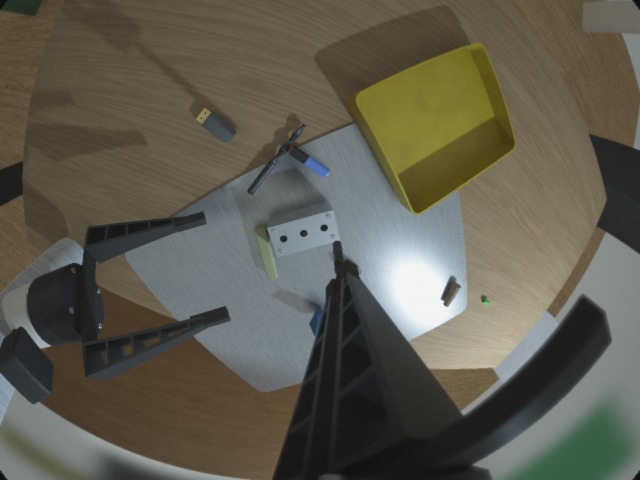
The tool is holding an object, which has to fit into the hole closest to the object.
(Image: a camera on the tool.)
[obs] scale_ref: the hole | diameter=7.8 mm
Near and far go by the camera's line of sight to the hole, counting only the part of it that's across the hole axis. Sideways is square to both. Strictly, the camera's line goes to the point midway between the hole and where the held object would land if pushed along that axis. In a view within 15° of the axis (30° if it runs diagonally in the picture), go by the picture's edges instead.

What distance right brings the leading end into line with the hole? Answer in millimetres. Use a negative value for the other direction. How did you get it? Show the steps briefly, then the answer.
Leading end at (337, 244), hole at (324, 227)
Gap along the axis ≈ 38.5 mm
Pushed straight in, it lands at (329, 226)
Its miss has a component of 5.3 px right
Scale that way ≈ 1.02 px/mm
Offset = 5.3 / 1.02 = 5.2 mm
So: -5.2

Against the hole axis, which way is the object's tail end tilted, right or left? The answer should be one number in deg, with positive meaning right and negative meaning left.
-6

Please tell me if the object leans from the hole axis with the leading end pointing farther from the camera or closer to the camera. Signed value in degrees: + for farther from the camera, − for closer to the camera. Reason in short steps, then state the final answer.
If it were straight, the object would be seen about 30° from end-on
It's seen about 21° from end-on
Its tail end leans 30 - 21 = 9° closer to the camera, so its leading end points farther from the camera
So: 9

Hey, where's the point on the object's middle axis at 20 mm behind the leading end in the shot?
(338, 253)

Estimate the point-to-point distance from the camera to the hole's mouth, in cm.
24.0 cm

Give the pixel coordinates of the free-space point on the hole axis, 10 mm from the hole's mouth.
(325, 232)

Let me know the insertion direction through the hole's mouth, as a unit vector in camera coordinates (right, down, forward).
[-0.14, -0.44, 0.89]

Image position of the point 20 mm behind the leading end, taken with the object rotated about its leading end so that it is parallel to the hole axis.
(342, 256)

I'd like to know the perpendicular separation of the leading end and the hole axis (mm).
5.2
